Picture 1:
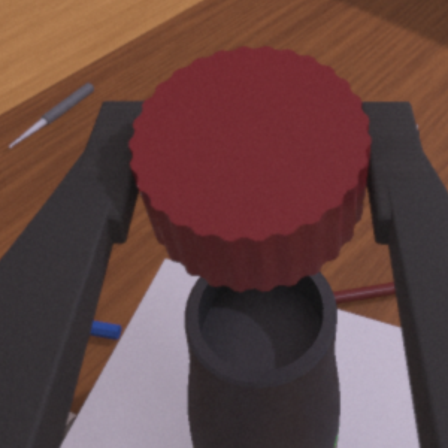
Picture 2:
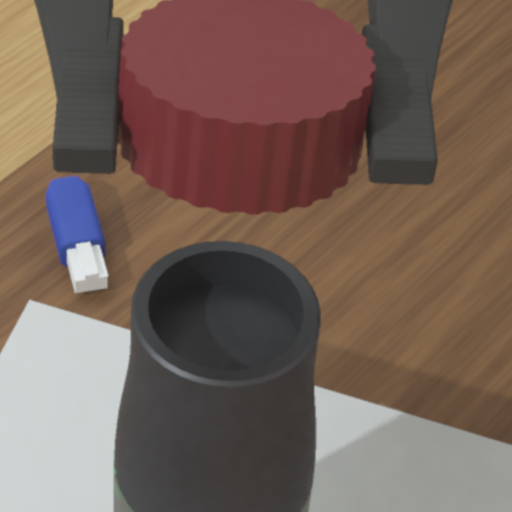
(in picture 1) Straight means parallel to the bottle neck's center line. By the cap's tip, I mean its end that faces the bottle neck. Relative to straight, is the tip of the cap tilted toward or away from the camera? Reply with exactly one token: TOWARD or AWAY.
AWAY
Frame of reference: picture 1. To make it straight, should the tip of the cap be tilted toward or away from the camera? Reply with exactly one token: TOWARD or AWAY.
TOWARD
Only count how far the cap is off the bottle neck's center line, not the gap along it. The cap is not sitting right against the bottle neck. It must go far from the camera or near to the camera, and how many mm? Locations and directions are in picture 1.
Far from the camera, by 1.2 mm.
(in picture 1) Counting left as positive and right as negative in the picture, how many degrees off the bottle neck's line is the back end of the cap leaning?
2.5°
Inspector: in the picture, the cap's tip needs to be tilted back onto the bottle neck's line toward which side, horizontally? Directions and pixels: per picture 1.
Left
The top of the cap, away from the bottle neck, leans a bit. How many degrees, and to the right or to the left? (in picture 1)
2.5° to the left
